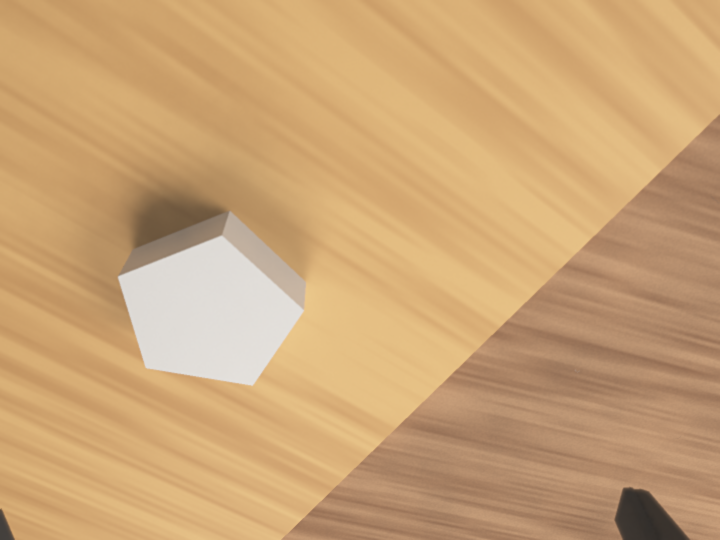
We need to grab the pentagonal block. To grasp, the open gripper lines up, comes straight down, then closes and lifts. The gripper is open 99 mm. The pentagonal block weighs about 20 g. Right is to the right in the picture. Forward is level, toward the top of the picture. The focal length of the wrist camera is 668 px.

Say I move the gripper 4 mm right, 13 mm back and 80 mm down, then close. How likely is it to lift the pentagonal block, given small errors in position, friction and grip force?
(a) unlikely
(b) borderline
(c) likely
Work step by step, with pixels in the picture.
Open fingertips: (158, 312) and (516, 301)
Their height above the table: 8 mm
Way in: a finger hits the pentagonal block at (154, 335).
Answer: a

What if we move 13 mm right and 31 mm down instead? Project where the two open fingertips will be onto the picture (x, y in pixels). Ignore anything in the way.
(139, 396) and (626, 381)

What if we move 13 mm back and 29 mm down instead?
(84, 449) and (556, 434)
